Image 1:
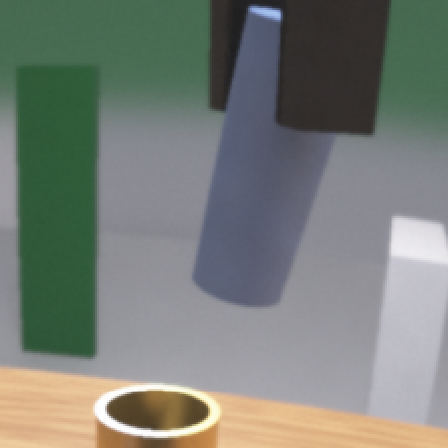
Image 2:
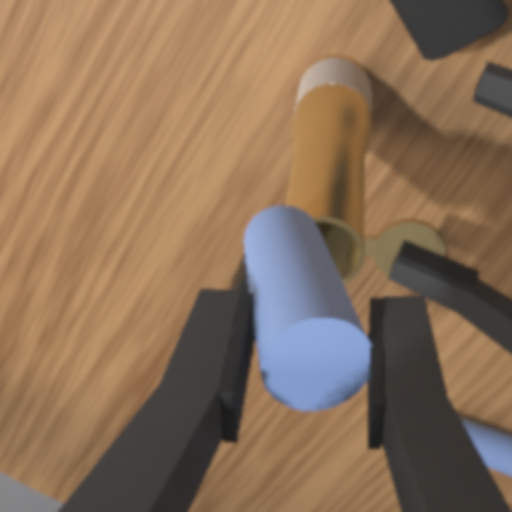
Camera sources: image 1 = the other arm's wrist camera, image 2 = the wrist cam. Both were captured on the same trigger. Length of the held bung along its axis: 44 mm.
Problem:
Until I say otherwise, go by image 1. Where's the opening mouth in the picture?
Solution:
[157, 409]
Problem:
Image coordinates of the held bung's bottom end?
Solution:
[237, 285]
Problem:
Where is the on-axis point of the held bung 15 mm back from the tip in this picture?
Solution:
[259, 202]
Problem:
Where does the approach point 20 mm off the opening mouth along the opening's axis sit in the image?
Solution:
[161, 288]
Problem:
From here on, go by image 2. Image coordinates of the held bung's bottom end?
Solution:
[281, 239]
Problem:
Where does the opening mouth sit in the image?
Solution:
[321, 253]
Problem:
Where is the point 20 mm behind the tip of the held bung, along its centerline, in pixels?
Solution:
[295, 288]
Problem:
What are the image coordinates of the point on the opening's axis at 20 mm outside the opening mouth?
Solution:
[316, 306]
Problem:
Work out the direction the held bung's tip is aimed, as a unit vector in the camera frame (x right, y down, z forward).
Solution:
[-0.17, -0.29, 0.94]
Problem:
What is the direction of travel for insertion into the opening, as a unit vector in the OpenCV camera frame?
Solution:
[0.04, -0.39, 0.92]
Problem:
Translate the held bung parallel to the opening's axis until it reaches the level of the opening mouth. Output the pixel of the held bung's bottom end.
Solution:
[289, 195]
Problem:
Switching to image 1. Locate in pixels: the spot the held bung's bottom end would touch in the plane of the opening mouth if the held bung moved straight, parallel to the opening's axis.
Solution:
[230, 386]
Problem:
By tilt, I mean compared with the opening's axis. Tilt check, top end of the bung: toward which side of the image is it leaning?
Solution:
Right
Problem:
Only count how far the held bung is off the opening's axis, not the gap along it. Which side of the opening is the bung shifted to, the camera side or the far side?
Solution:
The far side, 11.5 mm.
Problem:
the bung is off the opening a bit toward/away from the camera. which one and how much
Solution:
away, 11.5 mm
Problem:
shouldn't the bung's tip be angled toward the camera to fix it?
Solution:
yes
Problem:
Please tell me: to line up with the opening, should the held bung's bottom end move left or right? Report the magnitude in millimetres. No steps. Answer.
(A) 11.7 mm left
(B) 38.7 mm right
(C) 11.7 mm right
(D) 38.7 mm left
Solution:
A
